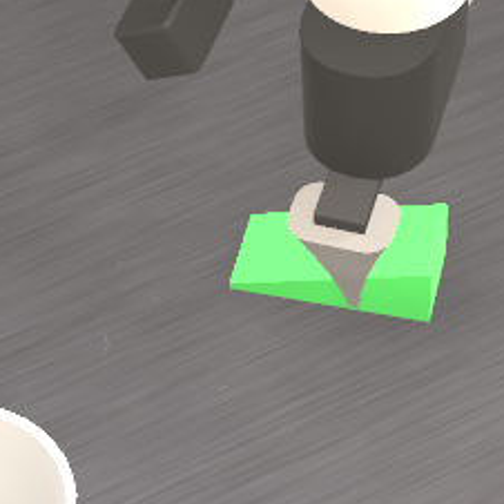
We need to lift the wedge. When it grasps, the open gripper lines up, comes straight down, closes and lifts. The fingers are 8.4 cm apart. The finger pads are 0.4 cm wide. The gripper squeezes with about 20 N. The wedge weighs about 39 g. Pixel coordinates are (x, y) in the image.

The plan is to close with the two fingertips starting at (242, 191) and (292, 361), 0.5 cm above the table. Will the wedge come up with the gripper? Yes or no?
No
